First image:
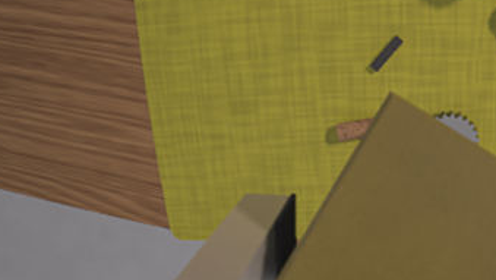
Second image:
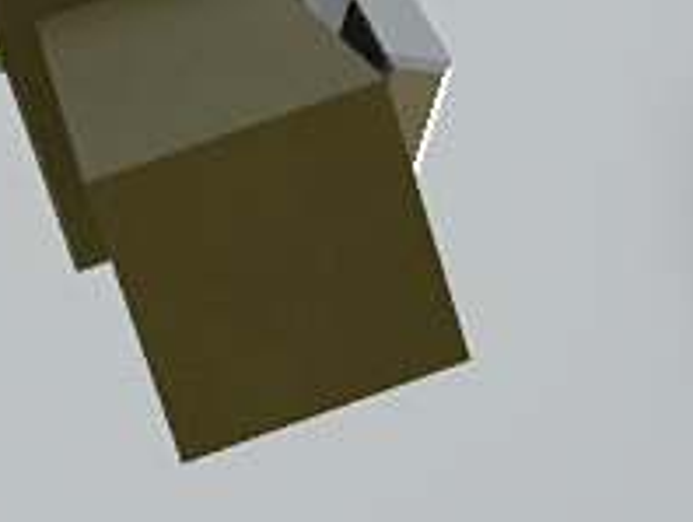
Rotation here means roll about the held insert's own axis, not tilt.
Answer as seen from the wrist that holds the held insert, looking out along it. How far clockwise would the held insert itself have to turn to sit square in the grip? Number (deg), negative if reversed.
-29

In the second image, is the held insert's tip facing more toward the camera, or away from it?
toward

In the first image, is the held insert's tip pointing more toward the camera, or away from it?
away
